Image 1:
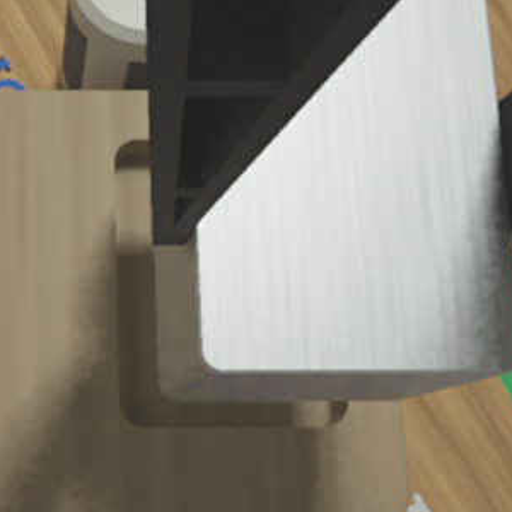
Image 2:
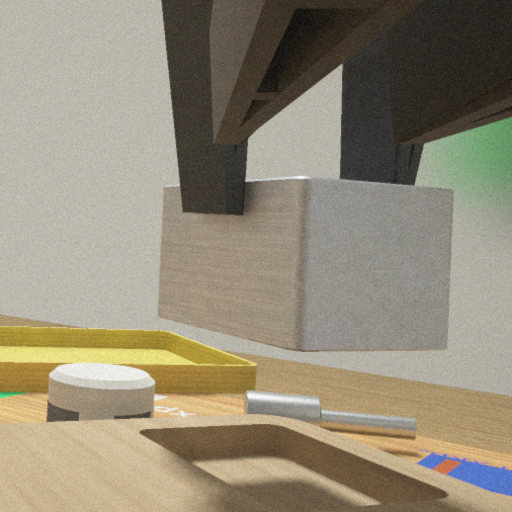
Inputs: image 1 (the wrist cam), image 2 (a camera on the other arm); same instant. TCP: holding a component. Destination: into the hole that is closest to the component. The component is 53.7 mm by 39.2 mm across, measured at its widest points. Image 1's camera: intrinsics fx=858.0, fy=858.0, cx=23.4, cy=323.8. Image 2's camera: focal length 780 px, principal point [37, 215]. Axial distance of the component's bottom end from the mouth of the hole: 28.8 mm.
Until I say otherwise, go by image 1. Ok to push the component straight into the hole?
Yes. It's lined up and straight, so slide it straight in.

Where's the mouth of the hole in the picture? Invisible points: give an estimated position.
[228, 278]

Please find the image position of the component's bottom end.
[274, 236]

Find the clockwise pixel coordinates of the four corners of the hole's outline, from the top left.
[113, 138], [329, 138], [350, 427], [119, 427]

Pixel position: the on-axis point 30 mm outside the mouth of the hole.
[271, 233]

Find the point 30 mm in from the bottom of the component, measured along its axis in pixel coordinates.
[341, 168]

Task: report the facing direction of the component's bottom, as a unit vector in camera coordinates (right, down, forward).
[0.00, 0.19, 0.98]

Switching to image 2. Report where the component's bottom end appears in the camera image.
[287, 331]

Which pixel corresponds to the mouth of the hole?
[277, 459]

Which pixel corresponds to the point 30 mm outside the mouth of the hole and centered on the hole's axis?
[284, 326]

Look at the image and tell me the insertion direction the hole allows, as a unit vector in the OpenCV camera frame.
[-0.05, 1.00, -0.02]

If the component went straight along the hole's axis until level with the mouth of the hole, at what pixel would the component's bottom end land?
[281, 459]

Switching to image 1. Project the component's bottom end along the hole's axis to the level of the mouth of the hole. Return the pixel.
[232, 279]
